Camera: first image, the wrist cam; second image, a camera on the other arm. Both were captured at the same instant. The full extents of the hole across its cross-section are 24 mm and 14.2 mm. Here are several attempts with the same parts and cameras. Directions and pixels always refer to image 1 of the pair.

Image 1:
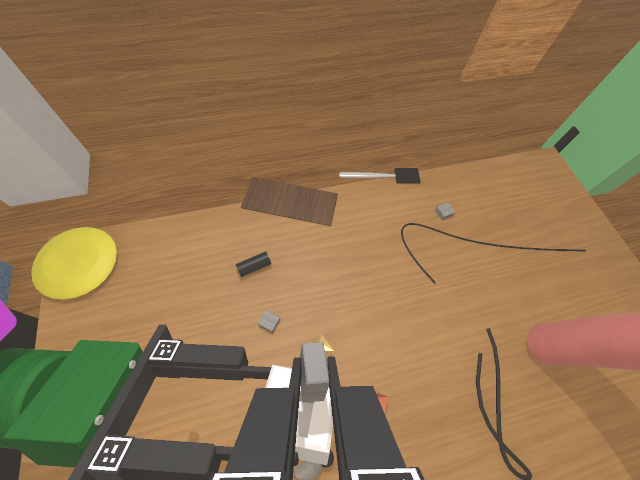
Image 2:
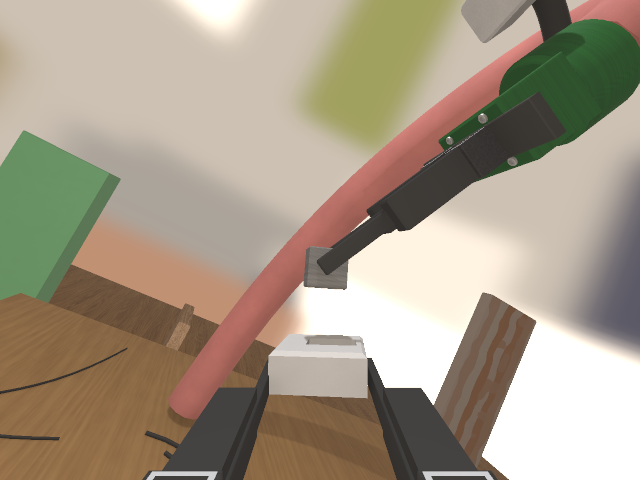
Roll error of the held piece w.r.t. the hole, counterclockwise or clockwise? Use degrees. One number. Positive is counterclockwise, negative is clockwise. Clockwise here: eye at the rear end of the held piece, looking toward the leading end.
+18
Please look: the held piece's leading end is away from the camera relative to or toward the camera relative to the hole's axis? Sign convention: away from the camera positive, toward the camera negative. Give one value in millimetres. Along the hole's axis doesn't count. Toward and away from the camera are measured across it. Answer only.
+3.5
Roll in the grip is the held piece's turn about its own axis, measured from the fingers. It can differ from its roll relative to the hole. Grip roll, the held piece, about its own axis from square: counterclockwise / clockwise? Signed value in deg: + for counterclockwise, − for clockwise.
+7
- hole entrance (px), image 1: (298, 412)
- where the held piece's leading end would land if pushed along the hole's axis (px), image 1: (308, 406)
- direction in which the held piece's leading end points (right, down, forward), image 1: [-0.13, 0.75, 0.65]

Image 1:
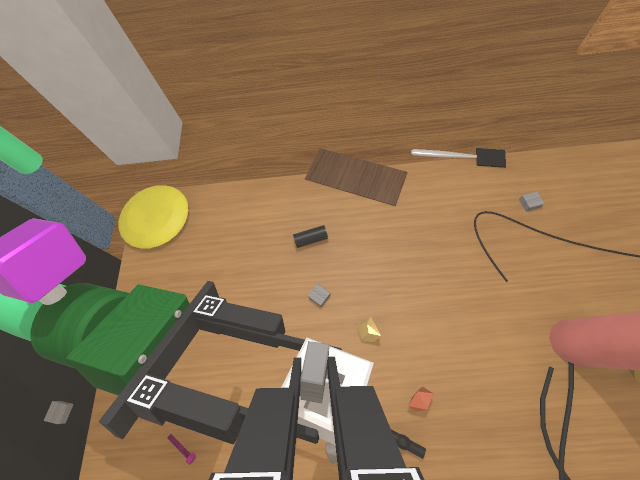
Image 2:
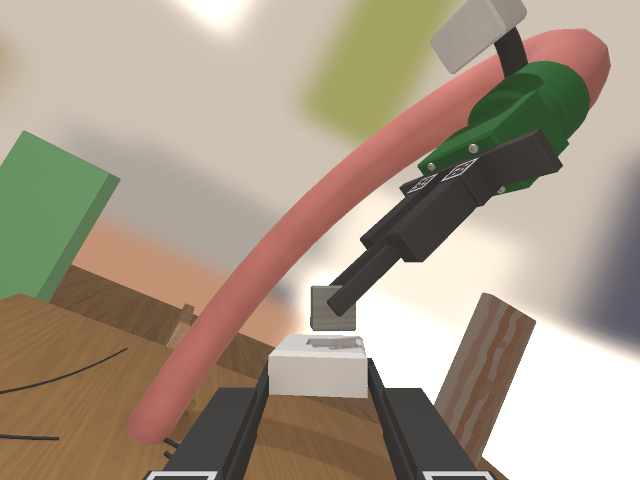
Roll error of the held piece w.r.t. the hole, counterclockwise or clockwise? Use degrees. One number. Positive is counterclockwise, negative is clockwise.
+13
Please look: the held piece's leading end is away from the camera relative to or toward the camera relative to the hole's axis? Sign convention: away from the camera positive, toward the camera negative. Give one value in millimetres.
+1.2
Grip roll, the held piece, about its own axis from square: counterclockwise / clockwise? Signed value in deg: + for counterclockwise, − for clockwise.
-11
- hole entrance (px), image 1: (325, 390)
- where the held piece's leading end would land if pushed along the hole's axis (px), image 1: (314, 388)
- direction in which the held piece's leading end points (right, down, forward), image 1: [-0.02, 0.75, 0.66]
